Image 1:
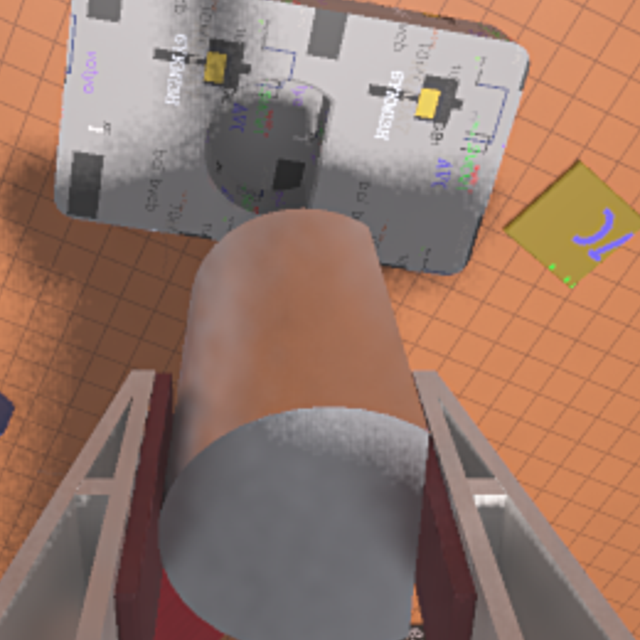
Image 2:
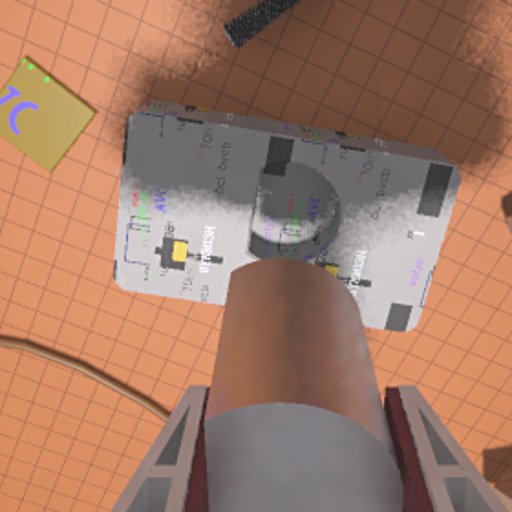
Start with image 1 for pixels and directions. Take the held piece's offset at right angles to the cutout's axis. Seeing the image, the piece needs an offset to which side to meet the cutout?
The left

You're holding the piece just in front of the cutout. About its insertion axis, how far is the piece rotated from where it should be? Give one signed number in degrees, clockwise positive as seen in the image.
-9.9°

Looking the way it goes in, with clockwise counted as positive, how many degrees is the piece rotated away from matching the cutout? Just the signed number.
-9.9
